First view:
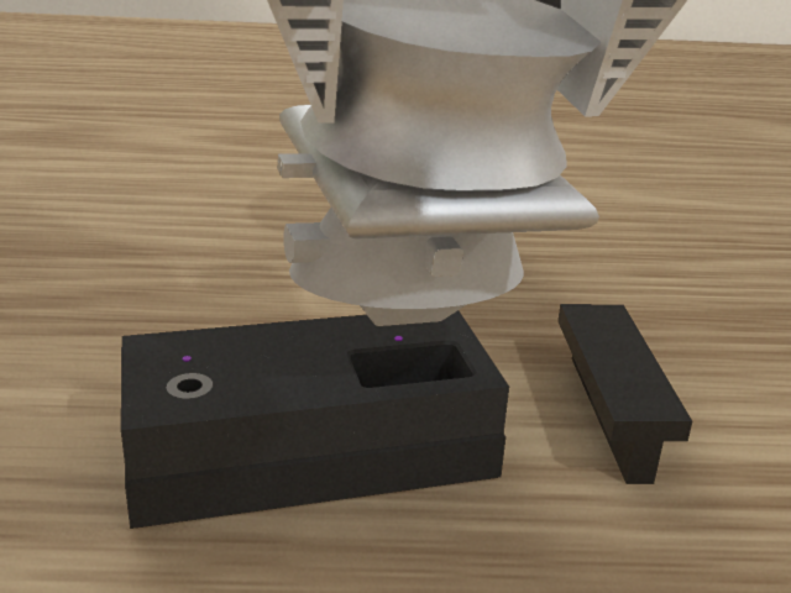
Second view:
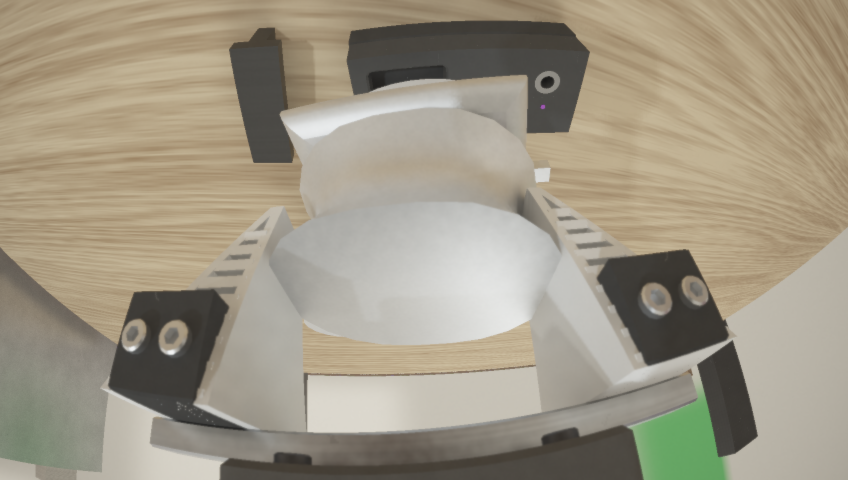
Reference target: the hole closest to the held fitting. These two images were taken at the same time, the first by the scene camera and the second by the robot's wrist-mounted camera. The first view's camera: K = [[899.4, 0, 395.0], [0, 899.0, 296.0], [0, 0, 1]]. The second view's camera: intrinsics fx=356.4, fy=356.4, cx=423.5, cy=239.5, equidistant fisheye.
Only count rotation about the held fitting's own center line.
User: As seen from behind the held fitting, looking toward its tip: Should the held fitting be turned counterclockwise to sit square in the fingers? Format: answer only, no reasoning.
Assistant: No
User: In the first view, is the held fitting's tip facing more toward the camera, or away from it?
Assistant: Away
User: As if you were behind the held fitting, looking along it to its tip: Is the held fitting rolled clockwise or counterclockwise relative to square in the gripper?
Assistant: Counterclockwise
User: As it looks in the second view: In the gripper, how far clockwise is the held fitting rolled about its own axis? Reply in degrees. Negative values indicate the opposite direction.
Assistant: -8
